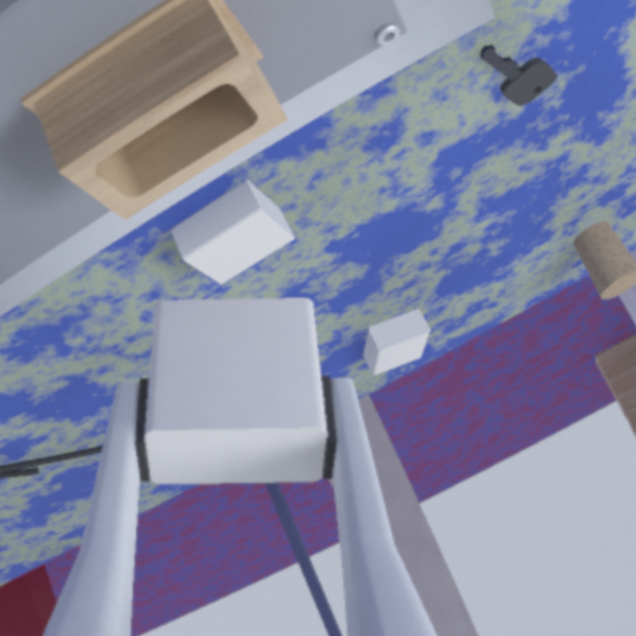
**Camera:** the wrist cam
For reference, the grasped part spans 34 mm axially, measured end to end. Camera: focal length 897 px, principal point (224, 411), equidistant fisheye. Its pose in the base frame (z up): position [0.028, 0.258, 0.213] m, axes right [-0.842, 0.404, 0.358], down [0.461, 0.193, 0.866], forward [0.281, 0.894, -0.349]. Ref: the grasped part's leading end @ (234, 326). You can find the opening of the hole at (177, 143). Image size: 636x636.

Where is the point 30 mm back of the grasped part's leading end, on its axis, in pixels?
(235, 440)

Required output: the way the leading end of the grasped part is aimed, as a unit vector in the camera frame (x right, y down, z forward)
[0.00, -0.74, 0.67]

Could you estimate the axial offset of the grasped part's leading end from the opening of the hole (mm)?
39 mm

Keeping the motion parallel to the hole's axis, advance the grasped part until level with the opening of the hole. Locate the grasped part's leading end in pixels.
(170, 181)

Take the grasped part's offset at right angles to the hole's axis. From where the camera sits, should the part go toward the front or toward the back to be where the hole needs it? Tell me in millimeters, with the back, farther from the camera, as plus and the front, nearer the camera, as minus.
-12 mm

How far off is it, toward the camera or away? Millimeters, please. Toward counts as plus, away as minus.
-12 mm

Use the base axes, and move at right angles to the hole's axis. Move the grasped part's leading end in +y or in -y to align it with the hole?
-y

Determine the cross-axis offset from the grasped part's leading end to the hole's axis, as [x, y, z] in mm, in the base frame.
[-7.6, -10.4, 0.0]

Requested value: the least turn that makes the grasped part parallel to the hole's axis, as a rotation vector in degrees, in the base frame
[-27, -9, 0]

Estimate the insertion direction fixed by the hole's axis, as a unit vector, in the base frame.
[0.00, 0.00, -1.00]

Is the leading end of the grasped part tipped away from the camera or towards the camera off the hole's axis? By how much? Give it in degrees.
Away, 25°

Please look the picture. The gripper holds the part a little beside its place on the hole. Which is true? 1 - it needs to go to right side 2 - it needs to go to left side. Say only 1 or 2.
1

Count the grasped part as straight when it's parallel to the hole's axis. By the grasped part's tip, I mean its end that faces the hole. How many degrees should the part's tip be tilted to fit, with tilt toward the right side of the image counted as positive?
-15°

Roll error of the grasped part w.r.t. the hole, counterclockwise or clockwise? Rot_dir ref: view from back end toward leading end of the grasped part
Clockwise

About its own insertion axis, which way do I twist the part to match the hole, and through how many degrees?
Counterclockwise, through 28 degrees.
